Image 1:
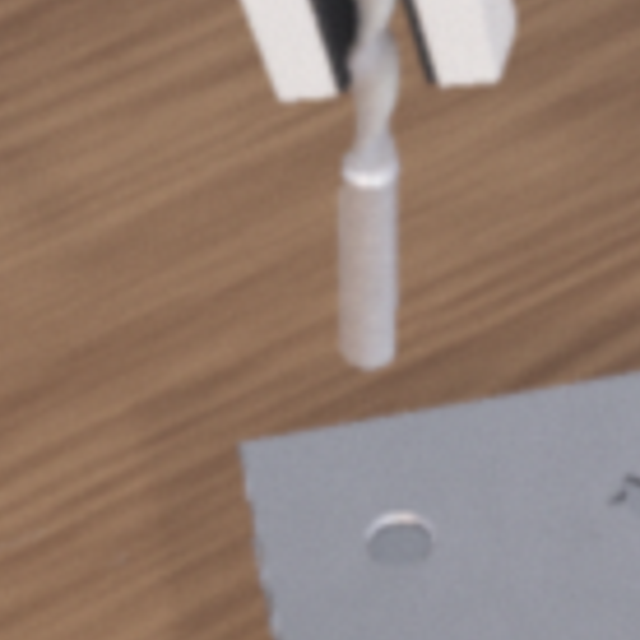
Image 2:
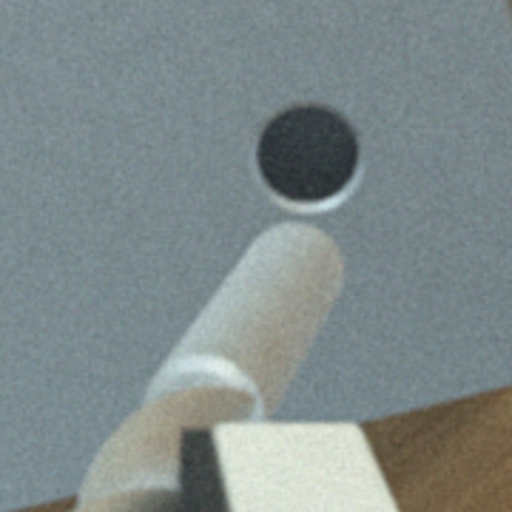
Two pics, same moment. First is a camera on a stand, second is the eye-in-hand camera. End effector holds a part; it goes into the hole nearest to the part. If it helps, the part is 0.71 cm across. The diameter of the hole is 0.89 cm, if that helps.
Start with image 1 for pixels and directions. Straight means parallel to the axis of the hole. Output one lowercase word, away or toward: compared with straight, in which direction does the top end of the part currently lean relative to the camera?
toward
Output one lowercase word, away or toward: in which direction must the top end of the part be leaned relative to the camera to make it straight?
away
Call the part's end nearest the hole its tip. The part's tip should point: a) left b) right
b
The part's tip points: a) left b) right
a
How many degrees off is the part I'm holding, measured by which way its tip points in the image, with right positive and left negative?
-5.3°
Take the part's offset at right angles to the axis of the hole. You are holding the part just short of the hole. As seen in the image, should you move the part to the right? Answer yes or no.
Yes
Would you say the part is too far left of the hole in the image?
Yes
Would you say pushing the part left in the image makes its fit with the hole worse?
Yes
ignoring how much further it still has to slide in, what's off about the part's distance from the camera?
it's too close
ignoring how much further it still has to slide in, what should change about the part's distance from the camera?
make it farther
